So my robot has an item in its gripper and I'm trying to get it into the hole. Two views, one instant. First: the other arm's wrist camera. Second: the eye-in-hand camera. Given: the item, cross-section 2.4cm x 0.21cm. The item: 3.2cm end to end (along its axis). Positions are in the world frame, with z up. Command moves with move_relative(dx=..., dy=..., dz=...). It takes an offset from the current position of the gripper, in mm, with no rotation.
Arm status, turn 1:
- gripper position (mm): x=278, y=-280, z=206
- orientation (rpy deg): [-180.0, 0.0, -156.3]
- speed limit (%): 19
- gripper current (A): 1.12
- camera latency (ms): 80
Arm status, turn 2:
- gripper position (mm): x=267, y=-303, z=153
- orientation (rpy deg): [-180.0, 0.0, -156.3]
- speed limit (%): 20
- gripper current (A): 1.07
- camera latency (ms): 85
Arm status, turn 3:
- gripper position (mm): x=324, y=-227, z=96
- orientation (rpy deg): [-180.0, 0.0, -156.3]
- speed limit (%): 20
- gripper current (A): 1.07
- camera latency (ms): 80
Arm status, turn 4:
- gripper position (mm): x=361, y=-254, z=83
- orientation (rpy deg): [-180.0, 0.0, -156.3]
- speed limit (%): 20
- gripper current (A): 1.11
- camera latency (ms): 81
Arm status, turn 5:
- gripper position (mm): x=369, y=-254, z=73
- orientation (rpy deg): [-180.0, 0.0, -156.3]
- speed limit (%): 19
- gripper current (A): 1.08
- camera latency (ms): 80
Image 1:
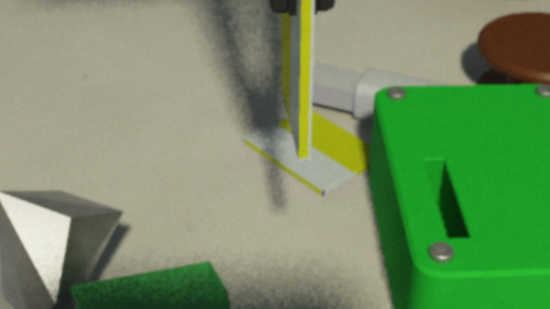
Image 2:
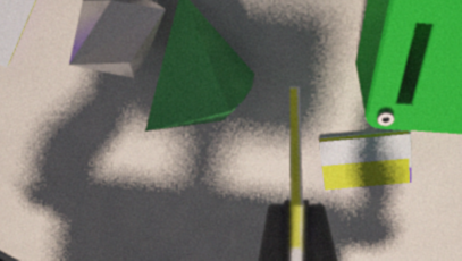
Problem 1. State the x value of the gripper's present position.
369 mm

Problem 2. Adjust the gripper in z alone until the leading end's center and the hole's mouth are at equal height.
move_relative(dx=0, dy=0, dz=-21)

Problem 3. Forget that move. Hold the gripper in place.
move_relative(dx=0, dy=0, dz=0)

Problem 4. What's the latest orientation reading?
[-180.0, 0.0, -156.3]
